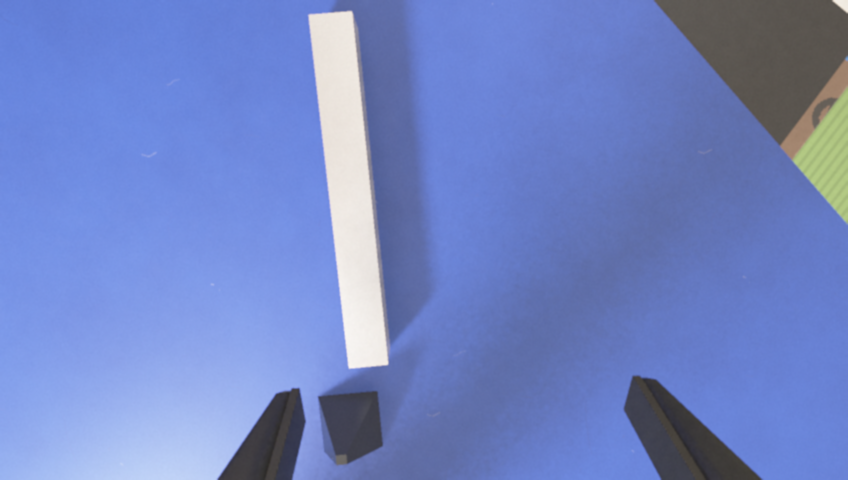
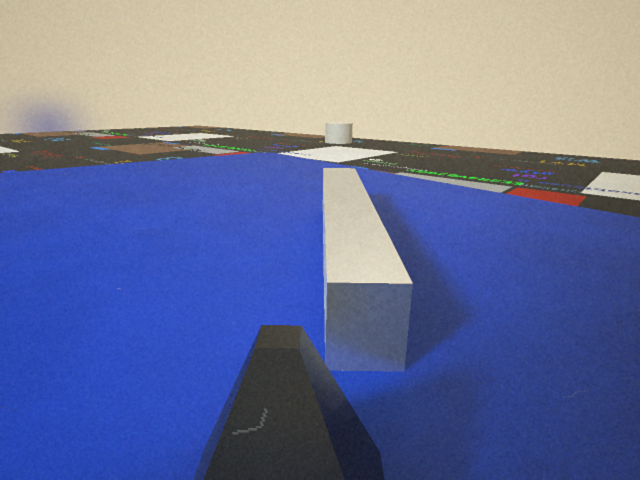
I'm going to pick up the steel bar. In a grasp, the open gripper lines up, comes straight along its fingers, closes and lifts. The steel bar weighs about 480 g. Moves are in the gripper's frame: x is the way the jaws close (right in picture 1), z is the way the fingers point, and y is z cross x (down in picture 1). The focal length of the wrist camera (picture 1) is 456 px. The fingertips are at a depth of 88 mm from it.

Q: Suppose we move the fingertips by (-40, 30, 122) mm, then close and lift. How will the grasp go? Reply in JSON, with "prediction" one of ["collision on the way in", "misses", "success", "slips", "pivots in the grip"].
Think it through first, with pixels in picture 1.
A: Open fingertips: (276, 245) and (414, 241)
Their height above the table: 15 mm
Way in: clear.
The fingers overlap it by 9 mm from their tips.
Width at the pads: 17 mm
Once gripped, the pads press on it head-on.
Weight: about 480 g
Center of mass: (353, 197)
The pads can hold that.
Answer: {"prediction": "success"}
